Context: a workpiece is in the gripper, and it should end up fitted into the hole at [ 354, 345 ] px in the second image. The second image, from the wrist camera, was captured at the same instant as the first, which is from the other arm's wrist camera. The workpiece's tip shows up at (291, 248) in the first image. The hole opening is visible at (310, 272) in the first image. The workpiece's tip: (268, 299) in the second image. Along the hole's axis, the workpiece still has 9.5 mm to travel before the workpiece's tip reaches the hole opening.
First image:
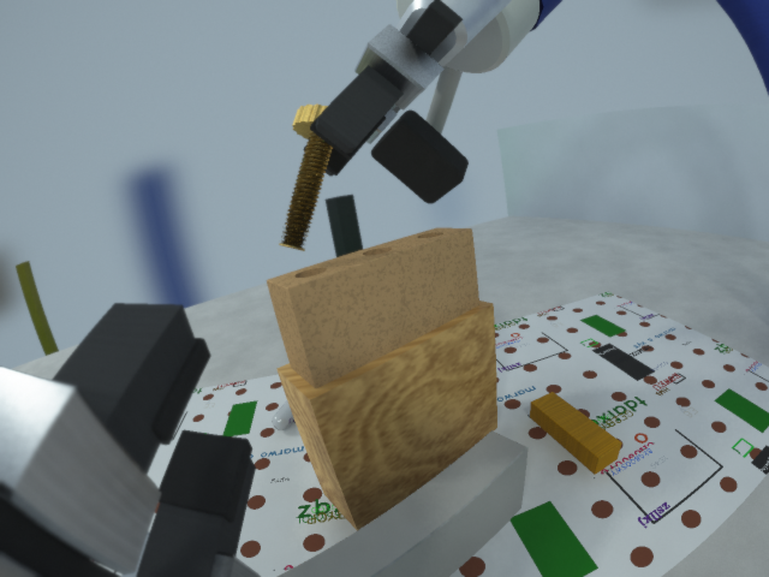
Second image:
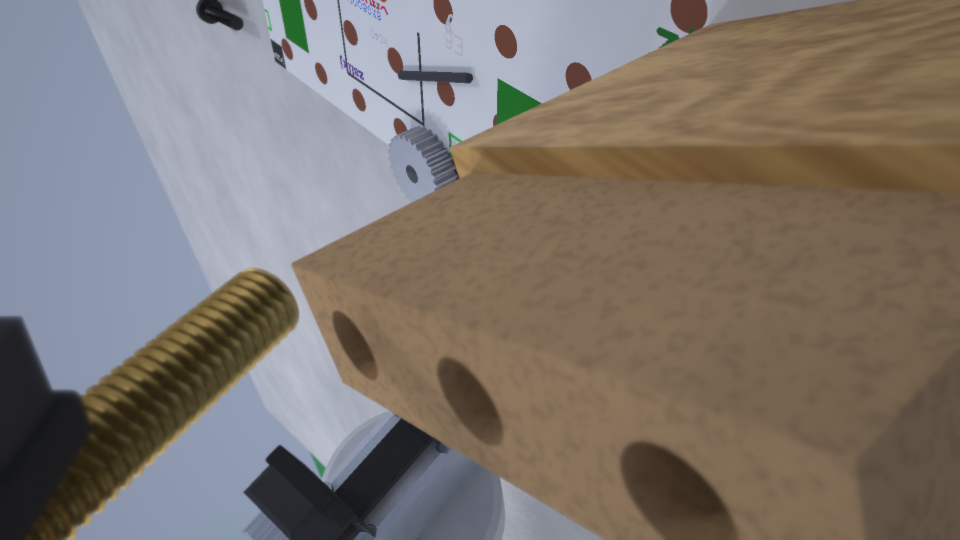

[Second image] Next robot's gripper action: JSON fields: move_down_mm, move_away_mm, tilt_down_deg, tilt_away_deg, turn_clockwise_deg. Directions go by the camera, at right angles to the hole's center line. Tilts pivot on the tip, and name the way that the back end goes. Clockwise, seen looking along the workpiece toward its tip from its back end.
{"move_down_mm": 12.9, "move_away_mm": 4.6, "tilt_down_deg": -12, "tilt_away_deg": 25, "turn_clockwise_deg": 0}
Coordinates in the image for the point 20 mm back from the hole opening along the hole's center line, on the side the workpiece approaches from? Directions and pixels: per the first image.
(300, 223)
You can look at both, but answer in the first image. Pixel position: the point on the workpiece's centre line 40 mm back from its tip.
(315, 159)
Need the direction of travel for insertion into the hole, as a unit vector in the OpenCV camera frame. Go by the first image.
[0.17, 0.94, 0.29]
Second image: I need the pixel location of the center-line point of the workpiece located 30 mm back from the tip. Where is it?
(113, 432)
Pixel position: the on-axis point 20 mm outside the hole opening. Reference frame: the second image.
(243, 411)
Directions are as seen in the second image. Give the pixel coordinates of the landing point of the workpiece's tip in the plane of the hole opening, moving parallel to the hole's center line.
(322, 271)
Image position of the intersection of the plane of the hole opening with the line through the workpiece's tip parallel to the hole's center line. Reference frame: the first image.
(296, 269)
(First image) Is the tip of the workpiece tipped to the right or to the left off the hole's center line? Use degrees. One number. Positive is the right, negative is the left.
-26
